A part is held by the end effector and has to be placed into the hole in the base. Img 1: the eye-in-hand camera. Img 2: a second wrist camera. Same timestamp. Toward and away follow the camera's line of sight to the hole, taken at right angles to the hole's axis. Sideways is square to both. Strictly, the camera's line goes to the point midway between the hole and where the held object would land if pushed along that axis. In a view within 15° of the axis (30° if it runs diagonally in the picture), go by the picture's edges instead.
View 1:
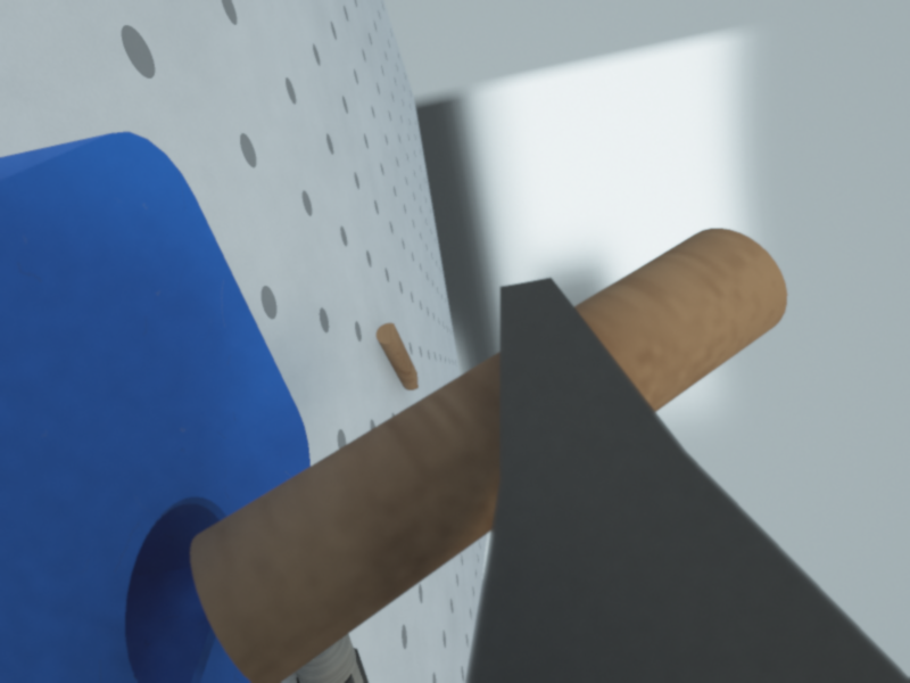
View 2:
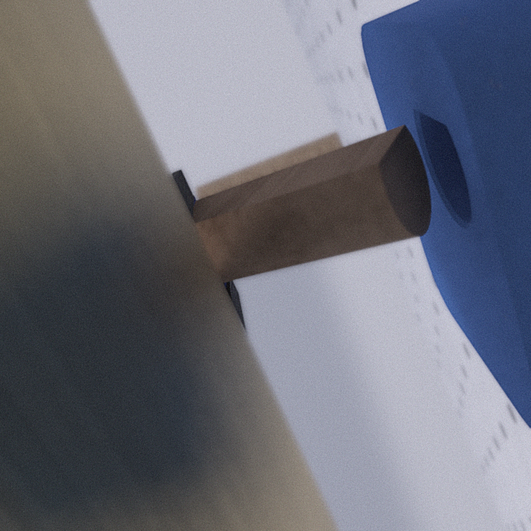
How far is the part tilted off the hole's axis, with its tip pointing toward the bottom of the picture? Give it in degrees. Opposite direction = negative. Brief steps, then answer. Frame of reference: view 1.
Tip at (236, 607)
50 mm back along its center line: (621, 353)
If it were straight, that would be at (770, 533)
The difference has a component of 213.7 px toward the top of the picture
At about 9.65 px/mm, that's 213.7 / 9.65 = 22.1 mm
Its back end leans asin(22.1 / 50) = 26° that way, so its tip points toward the bottom of the picture
Answer: +26
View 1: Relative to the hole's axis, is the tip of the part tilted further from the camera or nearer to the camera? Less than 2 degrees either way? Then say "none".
nearer
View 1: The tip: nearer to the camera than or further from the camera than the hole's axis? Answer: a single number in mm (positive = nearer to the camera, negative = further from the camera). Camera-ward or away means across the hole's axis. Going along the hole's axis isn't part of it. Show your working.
View 1: tip at (236, 607), hole at (194, 593)
View 2: tip at (406, 175), hole at (440, 160)
Let g be the gap along the axis, d the offset away from view 1's camera, and s the offset downward in view 1
s ≈ 1.7 mm
In view 1 it looks 3.8 mm out along the axis: 0.84 g + 0.54 d - 0.01 s = 3.8
In view 2 it looks 0.2 mm across the axis (down is positive): -0.97 d - 0.25 s = 0.2
Solving: g = 5.0 mm, d = -0.6 mm
Answer: +0.6
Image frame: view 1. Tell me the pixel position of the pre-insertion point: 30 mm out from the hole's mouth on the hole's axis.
(491, 551)
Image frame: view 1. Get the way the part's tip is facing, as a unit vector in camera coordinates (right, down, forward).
[-0.83, 0.48, -0.27]
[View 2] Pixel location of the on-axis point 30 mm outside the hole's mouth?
(223, 243)
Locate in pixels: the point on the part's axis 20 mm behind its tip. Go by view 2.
(277, 214)
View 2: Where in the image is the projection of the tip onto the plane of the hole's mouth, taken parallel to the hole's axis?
(444, 160)
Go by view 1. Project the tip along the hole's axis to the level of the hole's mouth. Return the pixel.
(188, 613)
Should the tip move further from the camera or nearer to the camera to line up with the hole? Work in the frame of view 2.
further
